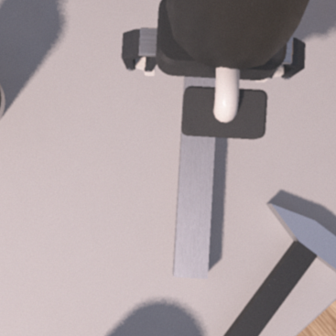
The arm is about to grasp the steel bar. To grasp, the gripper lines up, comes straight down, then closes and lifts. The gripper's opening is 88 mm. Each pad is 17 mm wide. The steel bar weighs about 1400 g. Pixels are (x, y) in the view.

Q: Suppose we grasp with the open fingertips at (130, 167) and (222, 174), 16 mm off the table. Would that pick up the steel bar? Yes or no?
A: Yes
